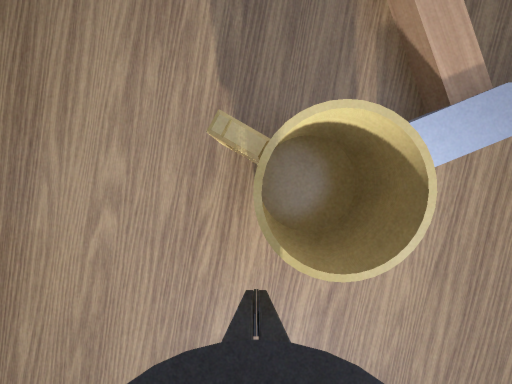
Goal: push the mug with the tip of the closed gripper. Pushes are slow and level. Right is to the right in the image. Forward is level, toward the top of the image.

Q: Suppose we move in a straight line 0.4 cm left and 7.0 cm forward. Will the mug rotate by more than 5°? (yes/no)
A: yes

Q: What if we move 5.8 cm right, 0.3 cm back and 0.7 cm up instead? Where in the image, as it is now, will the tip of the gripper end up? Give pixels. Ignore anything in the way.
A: (359, 310)

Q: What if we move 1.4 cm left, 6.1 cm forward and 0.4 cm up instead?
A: (230, 197)

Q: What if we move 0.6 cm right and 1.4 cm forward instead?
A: (266, 276)

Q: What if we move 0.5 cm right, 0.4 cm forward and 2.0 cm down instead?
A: (263, 277)
